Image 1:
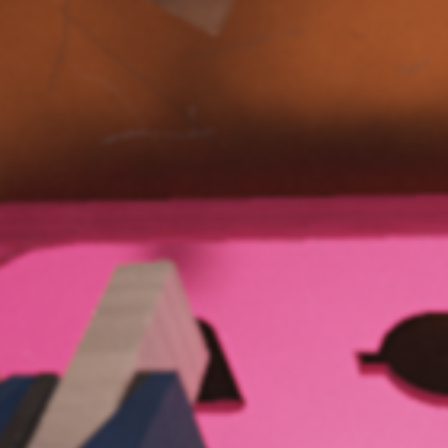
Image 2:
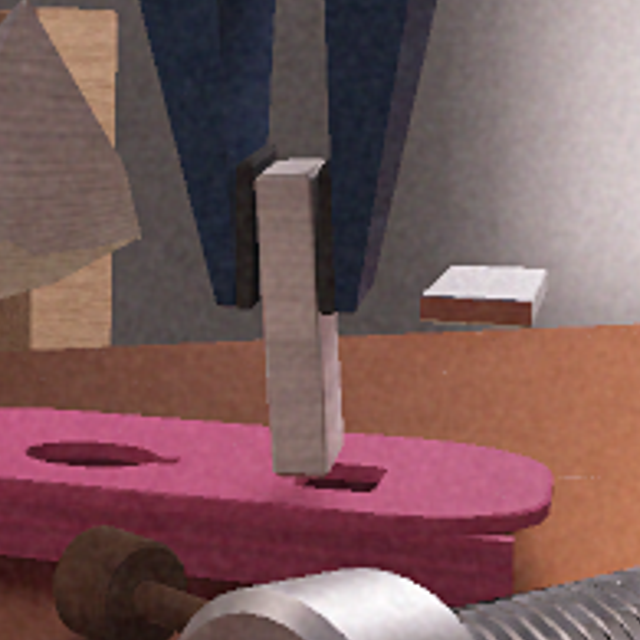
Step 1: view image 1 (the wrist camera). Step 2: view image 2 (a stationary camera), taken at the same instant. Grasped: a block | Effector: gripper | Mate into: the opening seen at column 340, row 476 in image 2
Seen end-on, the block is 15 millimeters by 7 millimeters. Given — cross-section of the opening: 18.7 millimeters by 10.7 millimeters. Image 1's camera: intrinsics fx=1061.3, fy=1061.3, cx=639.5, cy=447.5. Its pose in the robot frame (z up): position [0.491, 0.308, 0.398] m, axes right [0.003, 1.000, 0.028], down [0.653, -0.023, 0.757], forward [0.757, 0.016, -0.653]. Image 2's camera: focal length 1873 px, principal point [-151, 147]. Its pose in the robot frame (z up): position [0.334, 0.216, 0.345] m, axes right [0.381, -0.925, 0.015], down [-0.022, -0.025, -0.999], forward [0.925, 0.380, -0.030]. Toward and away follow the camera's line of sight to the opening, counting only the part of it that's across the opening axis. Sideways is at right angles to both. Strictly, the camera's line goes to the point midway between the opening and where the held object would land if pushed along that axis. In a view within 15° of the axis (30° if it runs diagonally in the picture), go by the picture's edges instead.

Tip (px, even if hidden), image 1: [164, 310]
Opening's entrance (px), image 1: [192, 367]
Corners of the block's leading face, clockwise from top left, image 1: [122, 265], [170, 262], [203, 352], [159, 355]
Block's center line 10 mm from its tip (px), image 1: [144, 361]
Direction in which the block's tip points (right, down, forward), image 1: [-0.09, -0.68, 0.72]
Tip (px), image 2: [309, 462]
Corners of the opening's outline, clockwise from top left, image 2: [310, 460], [389, 467], [372, 493], [289, 485]
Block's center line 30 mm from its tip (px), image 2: [295, 232]
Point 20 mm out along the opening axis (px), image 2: [343, 329]
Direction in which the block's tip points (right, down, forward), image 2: [0.08, 0.99, 0.10]
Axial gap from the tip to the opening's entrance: 4.2 mm
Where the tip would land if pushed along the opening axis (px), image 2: [308, 494]
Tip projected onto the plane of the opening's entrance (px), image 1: [173, 287]
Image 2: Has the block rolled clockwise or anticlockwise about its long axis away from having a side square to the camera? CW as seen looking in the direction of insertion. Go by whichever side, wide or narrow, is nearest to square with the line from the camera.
Clockwise
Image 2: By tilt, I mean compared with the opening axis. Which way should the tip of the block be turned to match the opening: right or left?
Left
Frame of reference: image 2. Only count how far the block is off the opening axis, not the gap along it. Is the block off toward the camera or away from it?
toward
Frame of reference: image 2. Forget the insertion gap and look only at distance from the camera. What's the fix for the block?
Move it away from the camera.
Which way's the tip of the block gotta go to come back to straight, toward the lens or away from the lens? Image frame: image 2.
Toward
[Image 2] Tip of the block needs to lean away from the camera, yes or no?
No
